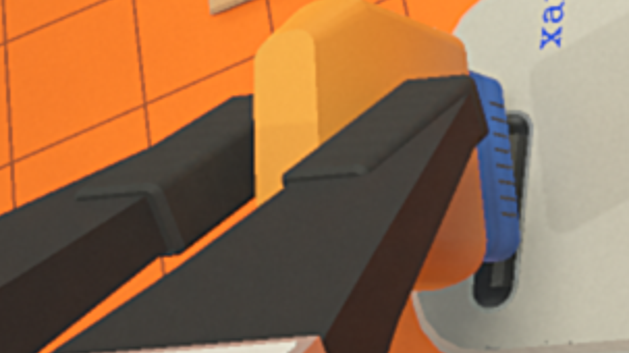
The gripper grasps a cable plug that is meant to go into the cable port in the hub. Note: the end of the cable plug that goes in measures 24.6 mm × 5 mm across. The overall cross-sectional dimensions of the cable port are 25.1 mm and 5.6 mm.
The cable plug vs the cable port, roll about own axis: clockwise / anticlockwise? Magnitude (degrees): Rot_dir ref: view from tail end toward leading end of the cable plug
anticlockwise, 13°

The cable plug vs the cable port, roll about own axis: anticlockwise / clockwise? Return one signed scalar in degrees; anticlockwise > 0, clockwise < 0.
13

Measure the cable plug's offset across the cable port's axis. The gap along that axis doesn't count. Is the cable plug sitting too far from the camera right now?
Yes

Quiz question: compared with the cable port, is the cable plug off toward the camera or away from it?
Away from it

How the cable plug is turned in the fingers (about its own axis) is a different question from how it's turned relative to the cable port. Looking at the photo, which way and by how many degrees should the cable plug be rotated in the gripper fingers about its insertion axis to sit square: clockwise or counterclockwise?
clockwise, 13°

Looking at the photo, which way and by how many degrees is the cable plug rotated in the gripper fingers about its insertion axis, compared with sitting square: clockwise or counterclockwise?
counterclockwise, 13°

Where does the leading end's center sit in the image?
(493, 166)

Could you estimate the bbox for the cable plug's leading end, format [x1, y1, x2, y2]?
[466, 74, 523, 265]

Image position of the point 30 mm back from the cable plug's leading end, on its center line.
(332, 135)

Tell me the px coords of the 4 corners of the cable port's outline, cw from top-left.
(492, 116), (531, 113), (512, 305), (470, 309)

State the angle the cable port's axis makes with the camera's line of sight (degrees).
31°

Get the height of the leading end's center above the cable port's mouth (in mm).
4 mm

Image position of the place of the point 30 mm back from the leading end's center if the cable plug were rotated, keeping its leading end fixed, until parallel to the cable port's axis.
(332, 135)

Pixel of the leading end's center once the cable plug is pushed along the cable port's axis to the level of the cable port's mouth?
(508, 169)

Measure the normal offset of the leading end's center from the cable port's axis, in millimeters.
5 mm
